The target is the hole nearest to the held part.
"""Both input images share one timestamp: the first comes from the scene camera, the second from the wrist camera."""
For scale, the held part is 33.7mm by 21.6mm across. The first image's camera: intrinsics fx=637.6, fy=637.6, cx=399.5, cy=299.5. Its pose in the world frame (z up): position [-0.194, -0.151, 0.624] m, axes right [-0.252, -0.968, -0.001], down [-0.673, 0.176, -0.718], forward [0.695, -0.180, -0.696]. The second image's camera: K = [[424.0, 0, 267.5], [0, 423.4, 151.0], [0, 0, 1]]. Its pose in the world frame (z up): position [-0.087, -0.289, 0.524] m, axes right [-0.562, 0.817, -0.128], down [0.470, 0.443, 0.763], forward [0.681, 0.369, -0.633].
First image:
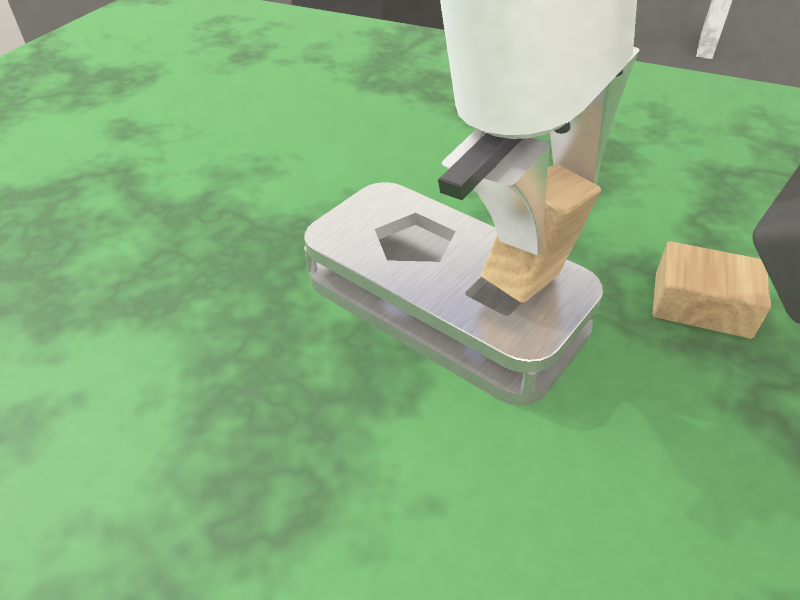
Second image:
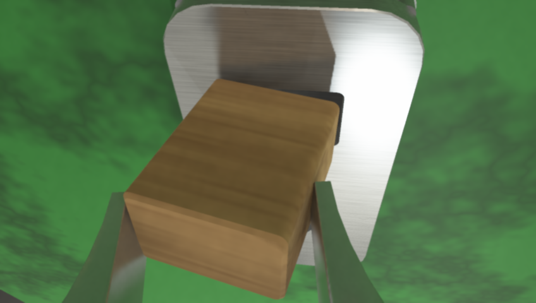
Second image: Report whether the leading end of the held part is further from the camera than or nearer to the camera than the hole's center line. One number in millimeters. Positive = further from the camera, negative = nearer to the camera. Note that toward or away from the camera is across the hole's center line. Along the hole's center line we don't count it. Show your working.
The second image: leading end at [274, 121], hole at [282, 117]
The first image: leading end at [520, 275], hole at [506, 283]
Let g be the gap along the axis, d the offset away from the second image's camera, and s the offset to the right in the second image
s ≈ -1.9 mm
In the second image it looks 1.3 mm out along the axis: 0.72 g + 0.7 d + 0.01 s = 1.3
In the first image it looks 5.0 mm across the axis (right is positive): -0.84 d - 0.55 s = 5.0
Solving: g = 6.4 mm, d = -4.7 mm
Answer: -4.7
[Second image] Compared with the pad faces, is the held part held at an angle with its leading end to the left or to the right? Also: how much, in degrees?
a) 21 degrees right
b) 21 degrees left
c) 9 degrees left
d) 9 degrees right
a
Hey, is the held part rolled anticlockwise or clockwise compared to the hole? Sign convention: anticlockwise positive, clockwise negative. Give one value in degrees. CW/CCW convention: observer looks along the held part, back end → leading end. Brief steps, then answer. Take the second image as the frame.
Across its leading end, its midline runs from [220, 109] to [332, 134]
Matched to the hole, that would run from [220, 110] to [333, 133]
So it's rolled about 1° clockwise
Answer: -1
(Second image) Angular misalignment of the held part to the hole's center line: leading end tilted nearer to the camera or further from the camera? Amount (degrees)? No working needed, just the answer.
further, 6 degrees
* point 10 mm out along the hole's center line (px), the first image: [509, 265]
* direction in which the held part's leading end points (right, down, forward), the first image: [-0.23, 0.75, 0.62]
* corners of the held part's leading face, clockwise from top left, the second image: [217, 79], [337, 103], [329, 162], [222, 136]
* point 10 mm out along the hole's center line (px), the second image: [278, 143]
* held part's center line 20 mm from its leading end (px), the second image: [247, 171]
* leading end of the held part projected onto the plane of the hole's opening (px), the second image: [277, 105]
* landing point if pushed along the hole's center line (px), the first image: [518, 286]
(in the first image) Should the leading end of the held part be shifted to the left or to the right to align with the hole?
left
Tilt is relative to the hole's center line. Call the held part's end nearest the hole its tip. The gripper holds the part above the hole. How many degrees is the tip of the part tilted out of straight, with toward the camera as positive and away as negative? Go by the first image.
+7°
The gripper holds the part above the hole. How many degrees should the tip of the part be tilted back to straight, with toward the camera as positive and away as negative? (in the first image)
-7°
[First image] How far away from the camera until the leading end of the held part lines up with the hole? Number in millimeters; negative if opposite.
+0.9
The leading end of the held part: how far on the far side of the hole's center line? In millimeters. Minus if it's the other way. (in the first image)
-0.9
